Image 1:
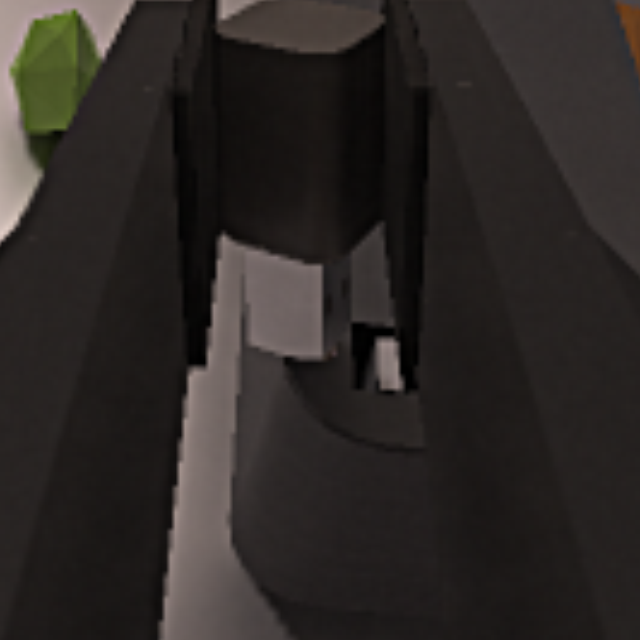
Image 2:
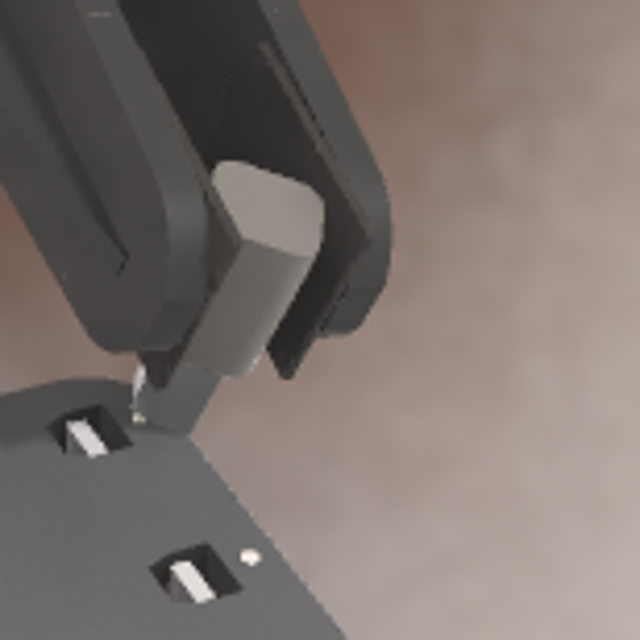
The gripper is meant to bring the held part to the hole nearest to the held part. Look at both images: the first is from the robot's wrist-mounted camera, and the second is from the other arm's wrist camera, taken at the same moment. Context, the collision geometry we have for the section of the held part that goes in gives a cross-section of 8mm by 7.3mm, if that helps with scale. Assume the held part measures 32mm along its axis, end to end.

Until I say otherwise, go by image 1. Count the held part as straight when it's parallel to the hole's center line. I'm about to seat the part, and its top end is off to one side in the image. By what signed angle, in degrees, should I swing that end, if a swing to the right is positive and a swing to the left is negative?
16°

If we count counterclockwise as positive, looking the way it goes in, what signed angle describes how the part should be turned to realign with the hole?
31°

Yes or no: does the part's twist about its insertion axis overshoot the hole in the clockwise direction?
Yes

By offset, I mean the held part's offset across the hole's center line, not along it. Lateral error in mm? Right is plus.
-8.9 mm

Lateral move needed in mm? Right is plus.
8.9 mm

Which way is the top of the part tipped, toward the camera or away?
away

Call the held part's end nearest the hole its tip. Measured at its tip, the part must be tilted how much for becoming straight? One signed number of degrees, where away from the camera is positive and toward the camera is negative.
+12°
